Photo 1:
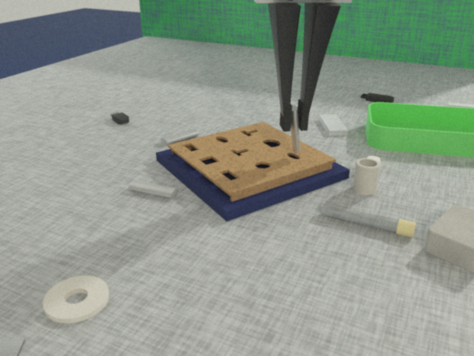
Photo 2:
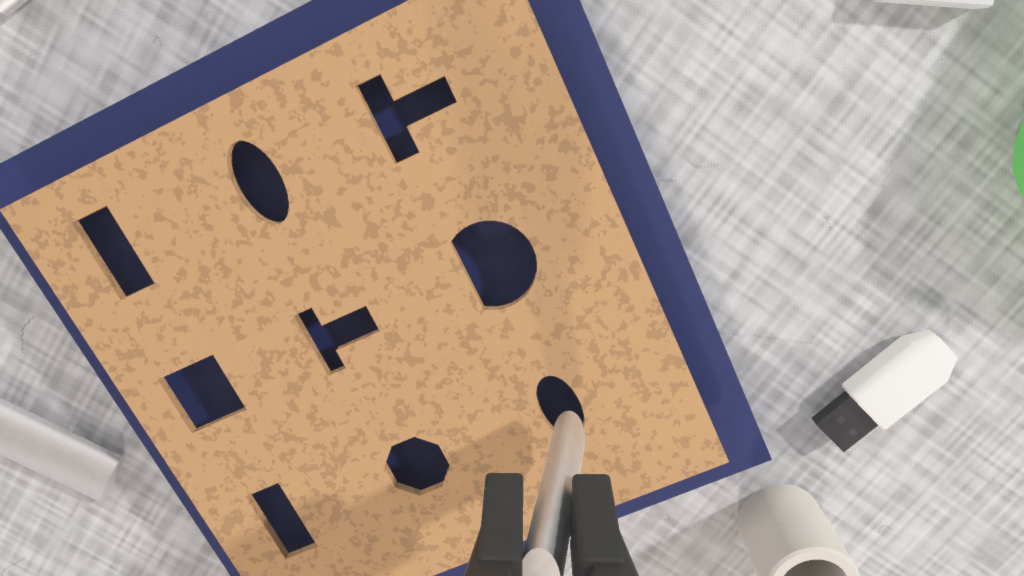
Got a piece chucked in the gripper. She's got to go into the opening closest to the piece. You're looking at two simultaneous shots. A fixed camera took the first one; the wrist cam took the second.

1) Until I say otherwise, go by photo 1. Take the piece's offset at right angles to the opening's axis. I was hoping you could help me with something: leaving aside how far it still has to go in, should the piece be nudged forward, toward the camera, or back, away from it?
back
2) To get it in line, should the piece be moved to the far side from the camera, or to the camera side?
To the far side from the camera, 4 mm.
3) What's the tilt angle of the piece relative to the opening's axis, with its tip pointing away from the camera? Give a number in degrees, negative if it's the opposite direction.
6
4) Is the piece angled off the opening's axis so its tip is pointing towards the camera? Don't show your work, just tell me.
No
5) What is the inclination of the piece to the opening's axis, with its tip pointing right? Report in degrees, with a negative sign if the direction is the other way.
7
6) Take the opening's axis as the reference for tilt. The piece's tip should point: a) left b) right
a
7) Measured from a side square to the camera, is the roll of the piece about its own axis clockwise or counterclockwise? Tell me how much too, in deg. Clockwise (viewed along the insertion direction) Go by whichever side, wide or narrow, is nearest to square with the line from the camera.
Hard to tell from this view: somewhere between 3 degrees counterclockwise and 33 degrees counterclockwise. A closer look or another angle would help.
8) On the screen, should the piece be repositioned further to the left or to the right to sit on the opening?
It should be repositioned further to the left.
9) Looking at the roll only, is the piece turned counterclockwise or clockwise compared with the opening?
Clockwise
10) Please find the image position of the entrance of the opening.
[293, 155]
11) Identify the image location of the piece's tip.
[296, 149]
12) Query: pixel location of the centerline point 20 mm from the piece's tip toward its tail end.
[295, 133]
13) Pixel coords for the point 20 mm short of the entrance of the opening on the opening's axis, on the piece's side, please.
[294, 139]
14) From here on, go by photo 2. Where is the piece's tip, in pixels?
[568, 440]
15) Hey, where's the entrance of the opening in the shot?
[560, 407]
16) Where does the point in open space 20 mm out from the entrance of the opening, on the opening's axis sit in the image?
[562, 446]
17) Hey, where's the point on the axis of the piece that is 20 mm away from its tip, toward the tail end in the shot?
[558, 489]
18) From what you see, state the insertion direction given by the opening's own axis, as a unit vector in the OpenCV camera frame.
[0.03, -0.29, 0.96]
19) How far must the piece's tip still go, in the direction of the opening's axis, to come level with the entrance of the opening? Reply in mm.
9 mm
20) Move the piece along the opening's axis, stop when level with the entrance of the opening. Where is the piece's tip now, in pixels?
[567, 422]
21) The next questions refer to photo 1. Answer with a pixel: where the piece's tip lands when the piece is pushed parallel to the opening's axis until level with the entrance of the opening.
[296, 157]
